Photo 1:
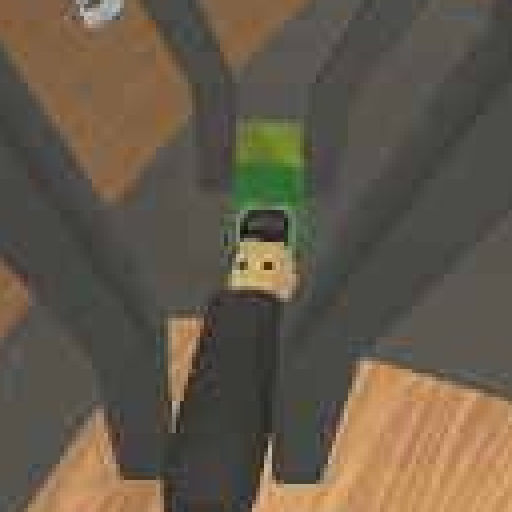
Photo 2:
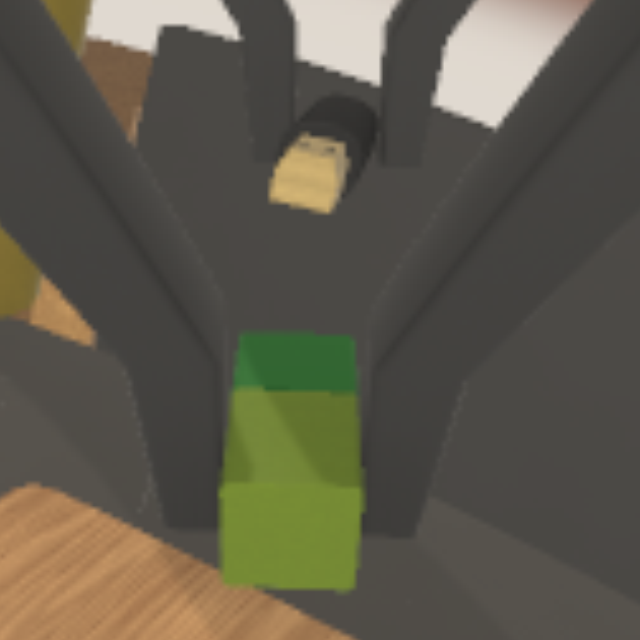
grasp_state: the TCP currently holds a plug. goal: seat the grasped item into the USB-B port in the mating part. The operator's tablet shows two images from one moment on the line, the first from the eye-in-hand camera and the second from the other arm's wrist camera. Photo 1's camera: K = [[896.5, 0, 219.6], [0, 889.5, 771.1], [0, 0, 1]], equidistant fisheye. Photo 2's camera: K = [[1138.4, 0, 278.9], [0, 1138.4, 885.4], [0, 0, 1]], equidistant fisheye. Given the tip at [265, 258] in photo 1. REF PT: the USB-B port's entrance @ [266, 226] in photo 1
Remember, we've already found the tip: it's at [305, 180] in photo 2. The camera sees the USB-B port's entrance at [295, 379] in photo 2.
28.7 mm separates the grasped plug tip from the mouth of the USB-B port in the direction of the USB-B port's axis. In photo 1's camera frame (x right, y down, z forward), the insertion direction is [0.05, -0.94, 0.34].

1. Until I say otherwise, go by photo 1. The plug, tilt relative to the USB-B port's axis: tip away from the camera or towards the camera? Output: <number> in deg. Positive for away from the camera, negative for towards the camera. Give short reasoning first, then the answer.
Tip at [265, 258]
30 mm back along its center line: [227, 414]
If it were straight, that would be at [260, 401]
The difference has a component of 16.1 px away from the camera
At about 5.38 px/mm, that's 16.1 / 5.38 = 3.0 mm
Its tail end leans asin(3.0 / 30) = 6° that way, so its tip points towards the camera
=> -6
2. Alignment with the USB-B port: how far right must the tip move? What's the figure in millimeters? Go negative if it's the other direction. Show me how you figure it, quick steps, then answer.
Tip at [265, 258], USB-B port at [266, 226]
Gap along the axis ≈ 28.7 mm
Pushed straight in, it lands at [268, 161]
Its miss has a component of 0.5 px right
Scale that way ≈ 5.93 px/mm
Offset = 0.5 / 5.93 = 0.1 mm
=> -0.1
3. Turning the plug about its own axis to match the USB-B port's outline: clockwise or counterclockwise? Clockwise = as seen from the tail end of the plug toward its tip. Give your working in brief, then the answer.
Across its tip, its midline runs from [237, 257] to [293, 259]
Matched to the USB-B port, that would run from [237, 254] to [293, 262]
So it's rolled about 10° counterclockwise
=> clockwise
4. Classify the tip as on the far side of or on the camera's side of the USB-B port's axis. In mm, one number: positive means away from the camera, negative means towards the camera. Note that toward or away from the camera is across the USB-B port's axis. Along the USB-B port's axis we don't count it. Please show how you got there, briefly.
Photo 1: tip at [265, 258], USB-B port at [266, 226]
Photo 2: tip at [305, 180], USB-B port at [295, 379]
Let g be the gap along the axis, d the offset away from photo 1's camera, and s the offset to the right in photo 1
s ≈ 0.1 mm
In photo 1 it looks 4.8 mm out along the axis: 0.57 g + 0.82 d = 4.8
In photo 2 it looks 26.2 mm out along the axis: 0.48 g - 0.88 d + 0.02 s = 26.2
Solving: g = 28.7 mm, d = -14.1 mm
=> -14.1
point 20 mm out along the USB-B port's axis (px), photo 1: [263, 294]
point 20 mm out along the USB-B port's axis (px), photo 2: [298, 306]
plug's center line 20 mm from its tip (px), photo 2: [325, 152]
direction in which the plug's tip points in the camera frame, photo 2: [-0.16, 0.73, -0.66]
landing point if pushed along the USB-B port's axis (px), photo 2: [302, 265]
